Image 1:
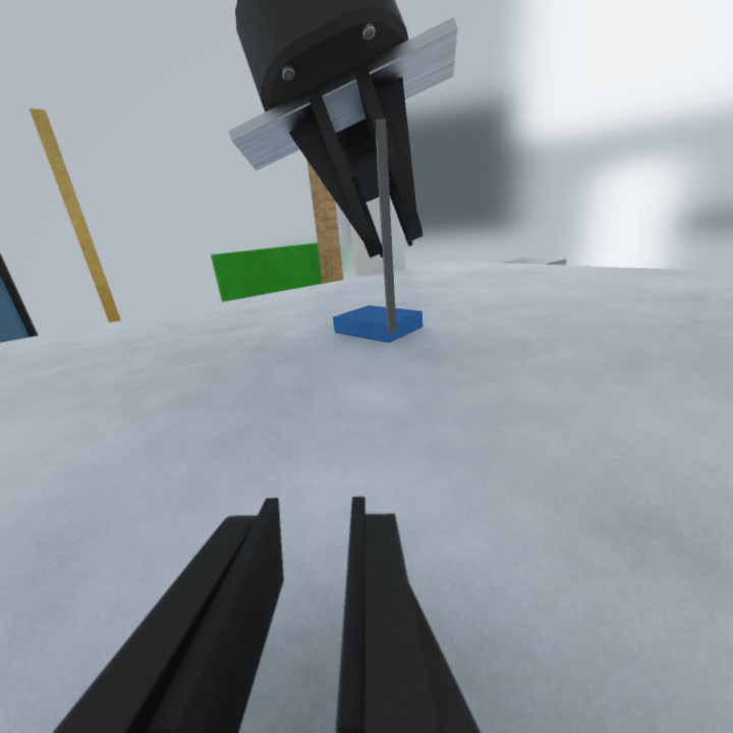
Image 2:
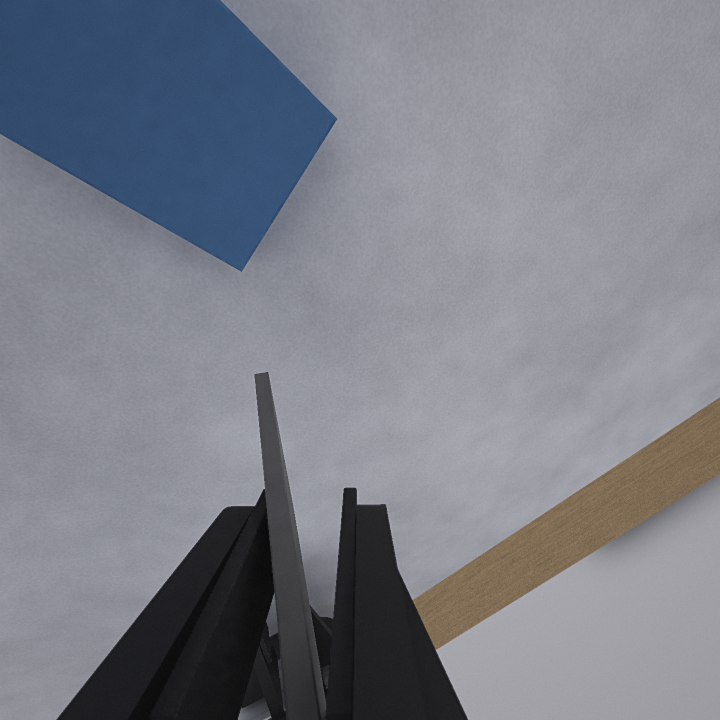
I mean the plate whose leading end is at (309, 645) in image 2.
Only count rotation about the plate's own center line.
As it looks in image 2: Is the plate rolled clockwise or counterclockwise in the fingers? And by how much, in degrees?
17 degrees counterclockwise

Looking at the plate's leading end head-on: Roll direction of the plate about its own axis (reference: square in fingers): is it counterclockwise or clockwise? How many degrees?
17 degrees clockwise
